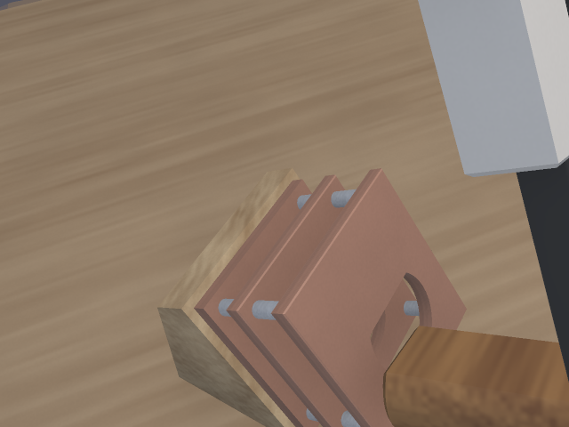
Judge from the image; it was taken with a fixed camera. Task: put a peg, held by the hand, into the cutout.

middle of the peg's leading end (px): [403, 373]
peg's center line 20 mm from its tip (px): [476, 385]
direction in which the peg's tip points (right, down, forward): [-0.85, -0.03, 0.53]
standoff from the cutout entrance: 8 mm
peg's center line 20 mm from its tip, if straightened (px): [467, 382]
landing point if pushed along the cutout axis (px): [380, 370]

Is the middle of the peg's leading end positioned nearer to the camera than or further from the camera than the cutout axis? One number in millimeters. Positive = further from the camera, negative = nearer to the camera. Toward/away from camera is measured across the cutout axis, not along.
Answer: -8

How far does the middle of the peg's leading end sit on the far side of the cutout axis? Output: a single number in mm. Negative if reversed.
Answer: -8

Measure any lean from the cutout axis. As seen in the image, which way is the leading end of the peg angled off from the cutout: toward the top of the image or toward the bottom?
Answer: top

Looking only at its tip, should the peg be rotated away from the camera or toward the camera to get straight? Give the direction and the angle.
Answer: Away from the camera, 16°

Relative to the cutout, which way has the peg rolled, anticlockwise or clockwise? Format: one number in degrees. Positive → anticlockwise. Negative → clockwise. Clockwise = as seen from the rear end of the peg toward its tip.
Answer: -21

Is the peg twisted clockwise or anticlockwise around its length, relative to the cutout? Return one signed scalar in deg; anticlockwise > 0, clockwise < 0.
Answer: -21

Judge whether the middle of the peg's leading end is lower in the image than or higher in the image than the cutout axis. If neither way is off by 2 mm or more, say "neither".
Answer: lower
